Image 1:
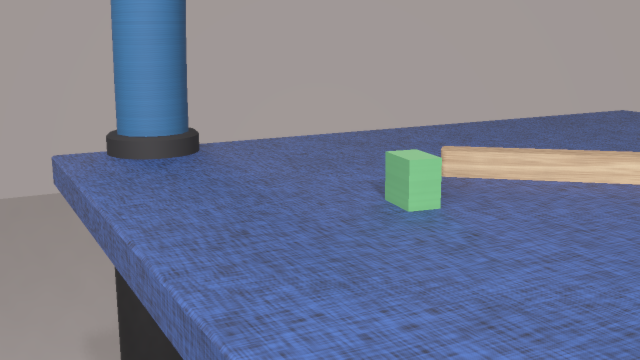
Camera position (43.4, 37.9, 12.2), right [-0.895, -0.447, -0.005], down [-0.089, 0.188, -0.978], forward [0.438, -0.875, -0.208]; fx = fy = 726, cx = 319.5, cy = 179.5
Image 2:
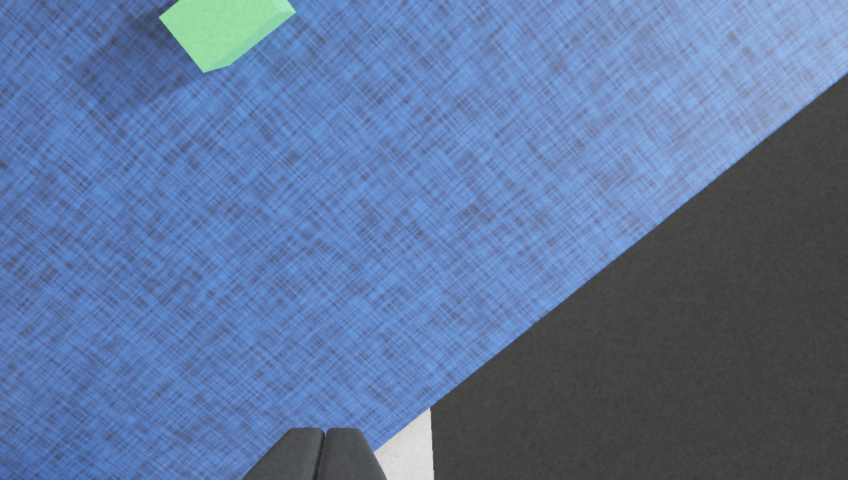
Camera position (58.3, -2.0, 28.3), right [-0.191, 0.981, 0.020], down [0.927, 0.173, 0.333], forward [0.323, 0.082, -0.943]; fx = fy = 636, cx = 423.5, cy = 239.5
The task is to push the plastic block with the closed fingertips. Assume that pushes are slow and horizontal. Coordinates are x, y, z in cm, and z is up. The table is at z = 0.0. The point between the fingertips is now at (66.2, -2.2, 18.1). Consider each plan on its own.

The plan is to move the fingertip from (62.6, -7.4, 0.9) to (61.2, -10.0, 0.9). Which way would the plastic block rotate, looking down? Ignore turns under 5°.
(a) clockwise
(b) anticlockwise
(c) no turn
a

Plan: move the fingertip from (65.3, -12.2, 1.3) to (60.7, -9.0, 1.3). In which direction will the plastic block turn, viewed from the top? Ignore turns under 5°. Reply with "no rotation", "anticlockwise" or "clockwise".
anticlockwise

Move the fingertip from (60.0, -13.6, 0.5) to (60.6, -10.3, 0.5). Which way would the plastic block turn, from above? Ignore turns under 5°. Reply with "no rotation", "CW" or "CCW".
CCW

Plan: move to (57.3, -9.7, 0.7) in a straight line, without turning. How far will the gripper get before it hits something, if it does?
About 17.6 cm

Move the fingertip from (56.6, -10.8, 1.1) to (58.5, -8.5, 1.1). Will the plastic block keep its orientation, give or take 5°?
No.

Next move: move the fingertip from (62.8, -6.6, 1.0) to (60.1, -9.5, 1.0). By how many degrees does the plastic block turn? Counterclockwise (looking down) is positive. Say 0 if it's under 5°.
-37

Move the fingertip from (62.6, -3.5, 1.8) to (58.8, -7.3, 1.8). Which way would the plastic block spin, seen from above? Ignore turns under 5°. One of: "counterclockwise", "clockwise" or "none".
counterclockwise

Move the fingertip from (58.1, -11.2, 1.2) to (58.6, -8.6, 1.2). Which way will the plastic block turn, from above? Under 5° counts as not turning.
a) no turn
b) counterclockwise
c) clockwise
c
